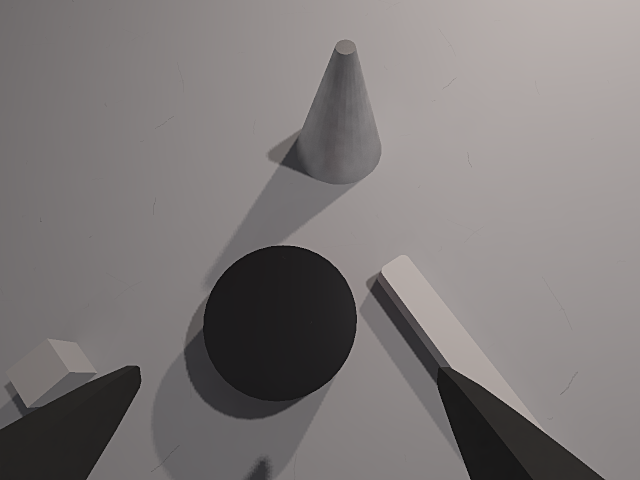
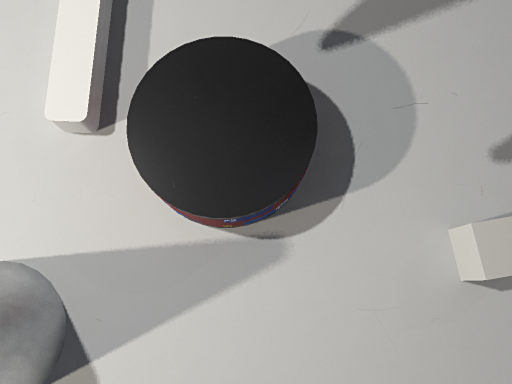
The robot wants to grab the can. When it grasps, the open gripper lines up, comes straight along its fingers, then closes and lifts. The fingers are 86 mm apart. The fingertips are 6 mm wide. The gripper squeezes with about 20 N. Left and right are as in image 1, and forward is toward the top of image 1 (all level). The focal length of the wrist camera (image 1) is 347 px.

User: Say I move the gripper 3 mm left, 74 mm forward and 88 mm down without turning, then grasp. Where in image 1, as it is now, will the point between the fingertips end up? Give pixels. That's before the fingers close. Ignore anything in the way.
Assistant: (300, 244)

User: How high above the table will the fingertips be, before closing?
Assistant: 33 mm

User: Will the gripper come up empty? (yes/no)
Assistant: yes

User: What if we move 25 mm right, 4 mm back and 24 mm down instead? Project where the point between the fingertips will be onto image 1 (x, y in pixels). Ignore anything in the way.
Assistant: (365, 387)
